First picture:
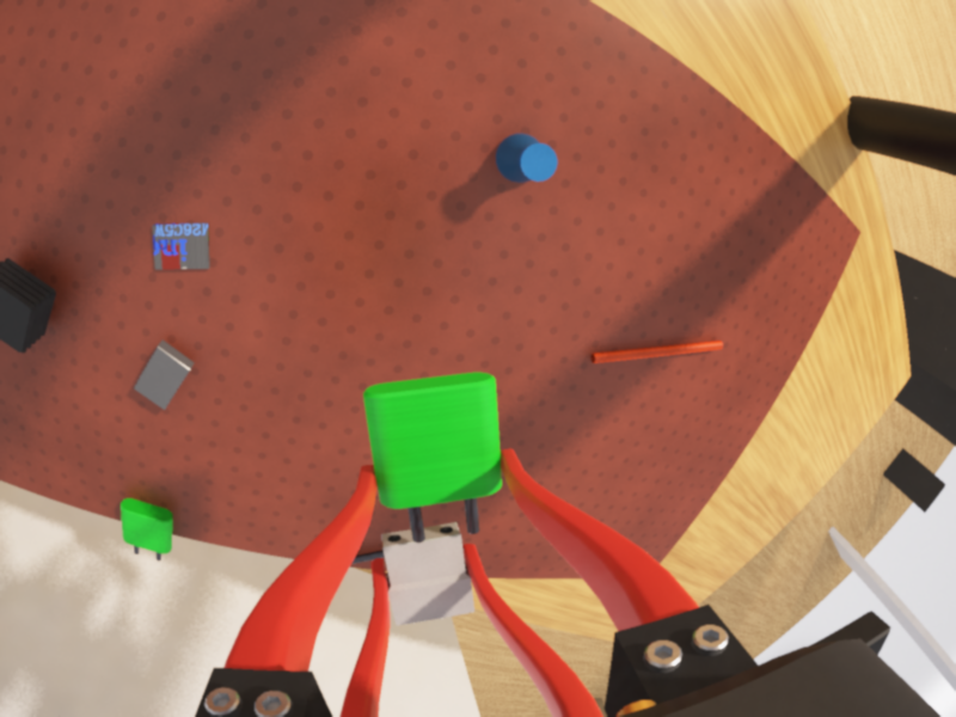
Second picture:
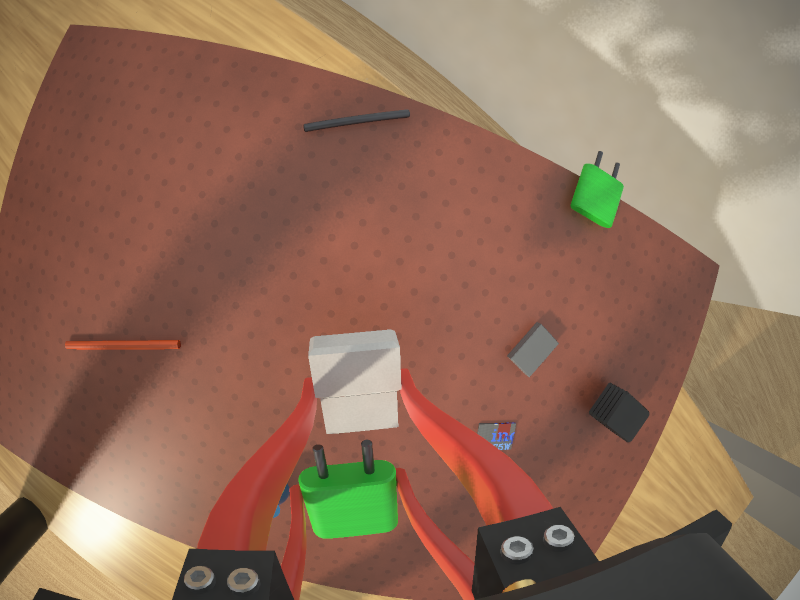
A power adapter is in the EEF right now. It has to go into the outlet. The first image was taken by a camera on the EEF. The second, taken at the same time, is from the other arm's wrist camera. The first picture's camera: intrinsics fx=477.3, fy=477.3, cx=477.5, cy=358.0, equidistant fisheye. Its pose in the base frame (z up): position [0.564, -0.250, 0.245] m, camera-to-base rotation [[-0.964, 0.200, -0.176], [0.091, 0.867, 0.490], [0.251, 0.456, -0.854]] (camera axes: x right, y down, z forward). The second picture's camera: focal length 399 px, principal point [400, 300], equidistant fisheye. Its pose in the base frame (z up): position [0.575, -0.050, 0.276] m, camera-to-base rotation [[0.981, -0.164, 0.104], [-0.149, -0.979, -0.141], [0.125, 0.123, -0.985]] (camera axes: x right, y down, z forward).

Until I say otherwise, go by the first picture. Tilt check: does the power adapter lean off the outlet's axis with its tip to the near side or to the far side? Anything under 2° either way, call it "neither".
neither

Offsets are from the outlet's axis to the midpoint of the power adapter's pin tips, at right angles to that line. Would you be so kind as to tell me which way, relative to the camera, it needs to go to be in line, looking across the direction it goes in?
Away from the camera

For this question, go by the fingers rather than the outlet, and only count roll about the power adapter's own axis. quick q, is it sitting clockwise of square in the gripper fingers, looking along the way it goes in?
no

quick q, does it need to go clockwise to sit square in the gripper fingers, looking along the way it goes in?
yes
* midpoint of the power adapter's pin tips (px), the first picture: [446, 536]
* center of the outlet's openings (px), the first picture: [420, 534]
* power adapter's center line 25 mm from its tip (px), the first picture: [438, 472]
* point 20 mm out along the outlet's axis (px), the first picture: [413, 486]
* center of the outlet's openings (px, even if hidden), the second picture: [361, 424]
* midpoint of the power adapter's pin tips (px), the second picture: [342, 445]
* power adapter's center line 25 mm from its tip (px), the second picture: [348, 486]
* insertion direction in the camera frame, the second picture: [-0.03, -0.92, -0.40]
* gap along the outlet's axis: 2.8 mm
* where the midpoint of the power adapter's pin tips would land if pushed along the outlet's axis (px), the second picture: [341, 440]
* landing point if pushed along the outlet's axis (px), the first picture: [447, 542]
